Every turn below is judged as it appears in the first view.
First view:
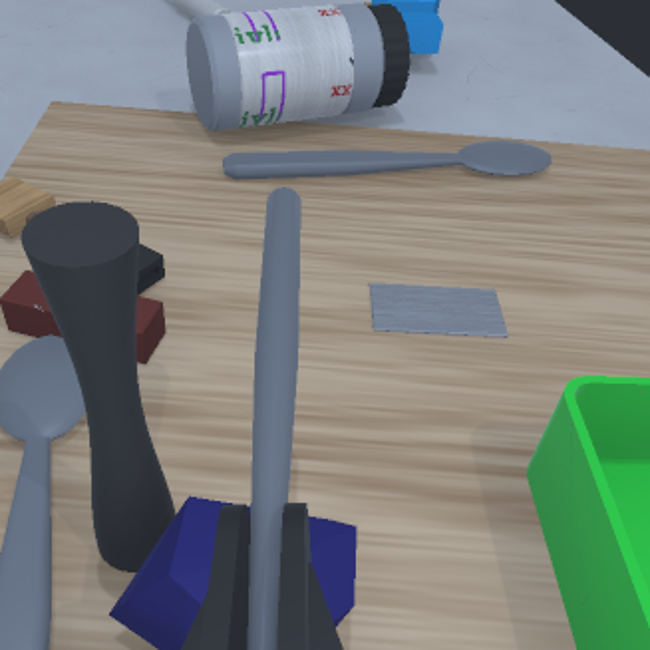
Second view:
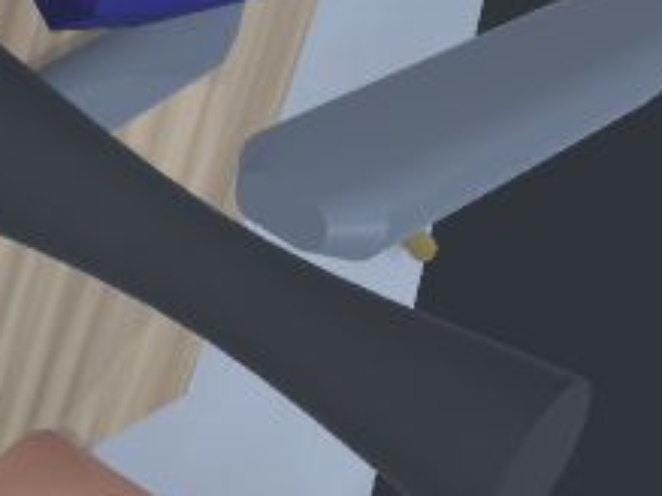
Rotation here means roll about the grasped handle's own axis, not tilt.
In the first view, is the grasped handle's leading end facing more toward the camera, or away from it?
away
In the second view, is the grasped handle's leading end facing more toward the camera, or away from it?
toward
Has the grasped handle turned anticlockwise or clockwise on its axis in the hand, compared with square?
clockwise
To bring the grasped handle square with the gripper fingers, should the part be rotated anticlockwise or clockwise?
anticlockwise
